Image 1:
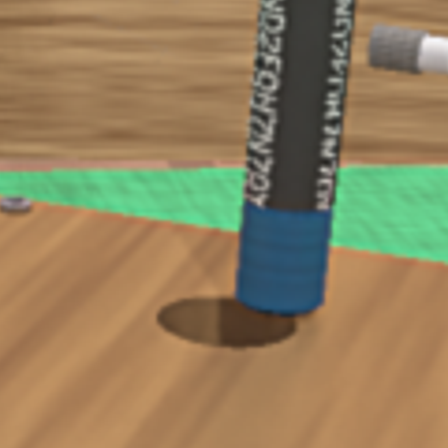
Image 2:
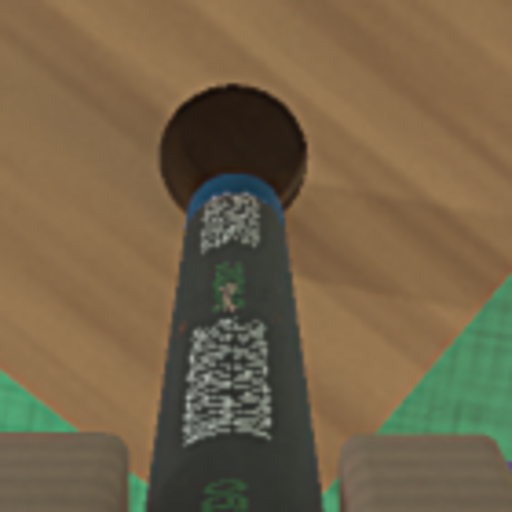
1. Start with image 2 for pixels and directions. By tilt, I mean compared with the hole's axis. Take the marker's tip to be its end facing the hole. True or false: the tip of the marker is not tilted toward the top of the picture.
False

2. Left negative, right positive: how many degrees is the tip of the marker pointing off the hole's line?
-2°

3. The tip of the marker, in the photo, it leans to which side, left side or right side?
left

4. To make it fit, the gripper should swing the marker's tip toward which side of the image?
Right

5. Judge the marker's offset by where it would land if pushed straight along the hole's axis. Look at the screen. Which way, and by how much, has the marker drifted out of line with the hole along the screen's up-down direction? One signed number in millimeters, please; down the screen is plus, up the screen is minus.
+7.6 mm
